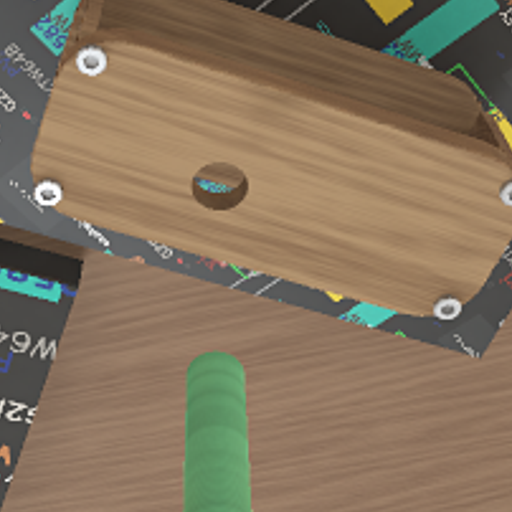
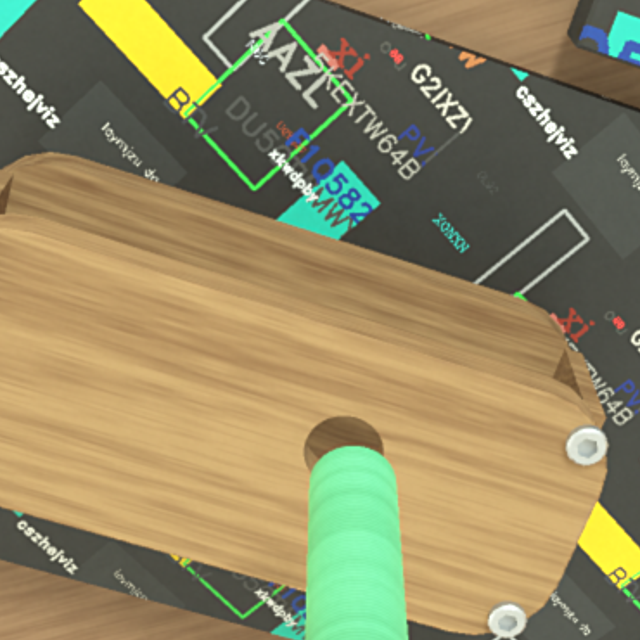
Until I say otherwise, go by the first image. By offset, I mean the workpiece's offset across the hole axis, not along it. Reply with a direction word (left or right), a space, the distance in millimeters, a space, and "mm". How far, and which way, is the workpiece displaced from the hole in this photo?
left 2 mm
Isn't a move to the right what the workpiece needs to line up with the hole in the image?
Yes
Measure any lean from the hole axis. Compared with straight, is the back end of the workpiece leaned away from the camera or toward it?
Toward the camera
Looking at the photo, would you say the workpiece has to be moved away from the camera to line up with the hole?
No
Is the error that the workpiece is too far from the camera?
Yes
